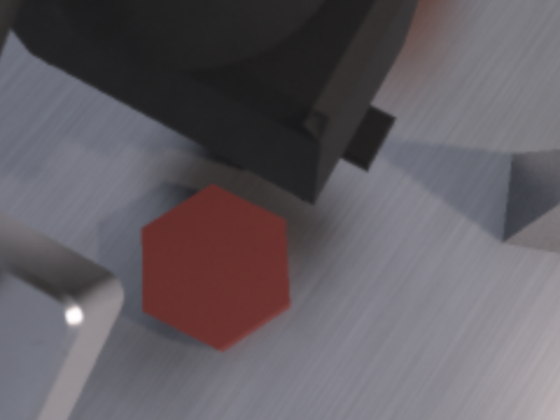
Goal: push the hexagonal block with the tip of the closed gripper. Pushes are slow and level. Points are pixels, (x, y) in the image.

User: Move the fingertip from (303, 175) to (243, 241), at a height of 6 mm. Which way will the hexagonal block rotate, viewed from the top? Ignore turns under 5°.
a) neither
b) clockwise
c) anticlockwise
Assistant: a
